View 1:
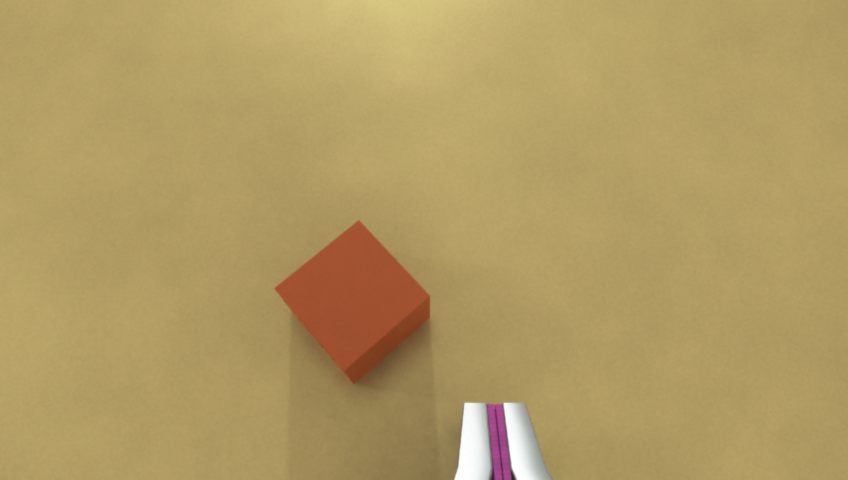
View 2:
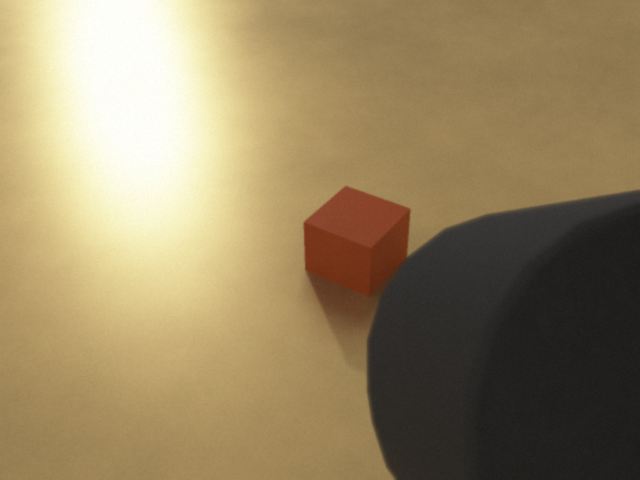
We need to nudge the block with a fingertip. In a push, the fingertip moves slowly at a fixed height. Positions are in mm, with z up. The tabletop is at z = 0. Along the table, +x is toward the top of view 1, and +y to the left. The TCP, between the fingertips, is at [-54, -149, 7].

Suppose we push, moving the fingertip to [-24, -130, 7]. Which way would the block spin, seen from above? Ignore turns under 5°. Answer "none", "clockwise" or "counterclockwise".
counterclockwise

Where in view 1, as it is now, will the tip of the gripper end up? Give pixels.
[405, 296]

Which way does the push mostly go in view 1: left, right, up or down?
up

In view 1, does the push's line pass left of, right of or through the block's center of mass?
Right of it

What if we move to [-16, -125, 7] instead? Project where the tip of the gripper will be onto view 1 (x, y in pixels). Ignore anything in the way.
[384, 264]

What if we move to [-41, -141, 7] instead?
[453, 372]

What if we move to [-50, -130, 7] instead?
[403, 414]

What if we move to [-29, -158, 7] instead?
[530, 318]

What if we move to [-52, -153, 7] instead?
[510, 425]

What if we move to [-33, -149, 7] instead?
[489, 334]
